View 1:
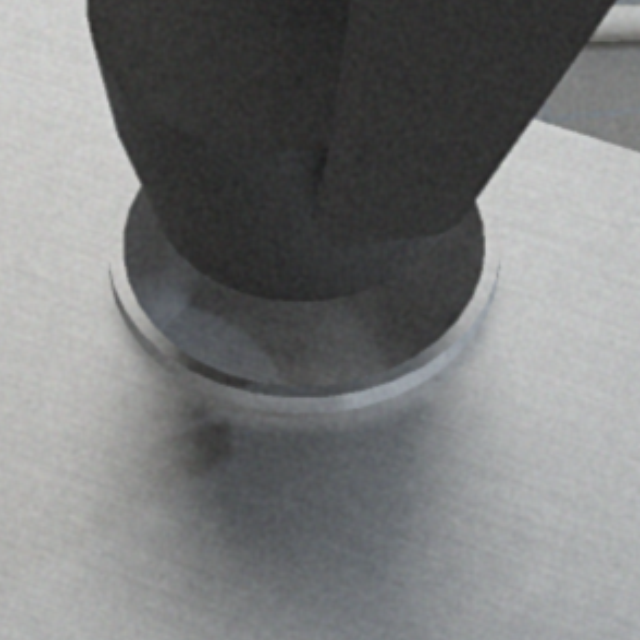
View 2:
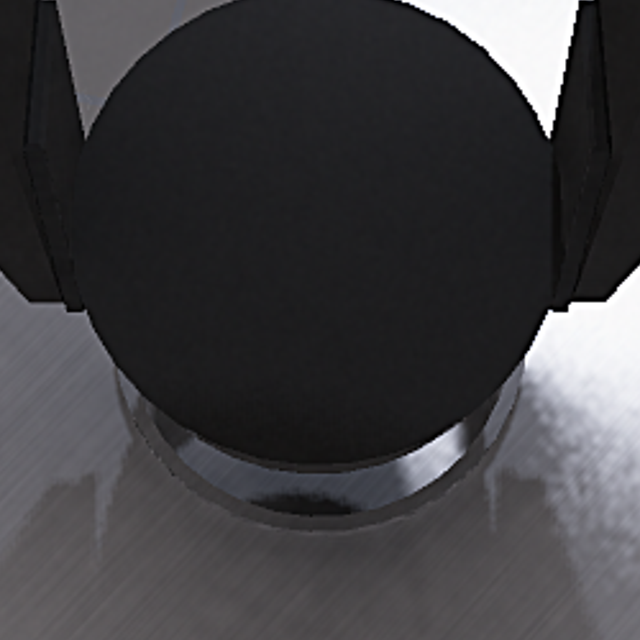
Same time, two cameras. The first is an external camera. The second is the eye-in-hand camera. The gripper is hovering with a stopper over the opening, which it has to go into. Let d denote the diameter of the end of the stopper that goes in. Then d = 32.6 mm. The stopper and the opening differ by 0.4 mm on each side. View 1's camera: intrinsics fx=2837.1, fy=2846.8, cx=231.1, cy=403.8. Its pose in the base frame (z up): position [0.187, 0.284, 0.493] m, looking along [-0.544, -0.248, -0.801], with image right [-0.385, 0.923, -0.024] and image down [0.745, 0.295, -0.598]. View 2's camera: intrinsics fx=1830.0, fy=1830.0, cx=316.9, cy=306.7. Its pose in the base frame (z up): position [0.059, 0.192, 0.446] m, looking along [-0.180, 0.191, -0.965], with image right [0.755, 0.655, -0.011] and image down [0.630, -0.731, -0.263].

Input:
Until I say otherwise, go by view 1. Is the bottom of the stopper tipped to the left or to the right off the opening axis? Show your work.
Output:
Bottom at (305, 178)
20 mm back along its center line: (296, 24)
If it were straight, that would be at (304, 19)
The difference has a component of 8.7 px to the left
At about 11.96 px/mm, that's 8.7 / 11.96 = 0.7 mm
Its top leans asin(0.7 / 20) = 2° that way, so its bottom points to the right
Answer: right

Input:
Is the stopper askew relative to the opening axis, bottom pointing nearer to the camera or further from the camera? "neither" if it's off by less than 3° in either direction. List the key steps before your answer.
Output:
Bottom at (305, 178)
20 mm back along its center line: (296, 24)
If it were straight, that would be at (304, 19)
The difference has a component of 4.2 px nearer to the camera
At about 8.65 px/mm, that's 4.2 / 8.65 = 0.5 mm
Its top leans asin(0.5 / 20) = 1° that way, so its bottom points further from the camera
Answer: neither
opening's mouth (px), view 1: (303, 240)
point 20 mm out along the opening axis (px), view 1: (302, 90)
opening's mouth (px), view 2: (320, 325)
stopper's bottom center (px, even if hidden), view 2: (317, 296)
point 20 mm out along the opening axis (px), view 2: (317, 258)
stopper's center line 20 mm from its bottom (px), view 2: (317, 233)
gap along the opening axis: 8.4 mm
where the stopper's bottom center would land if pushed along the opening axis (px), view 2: (318, 322)
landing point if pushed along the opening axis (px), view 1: (305, 239)
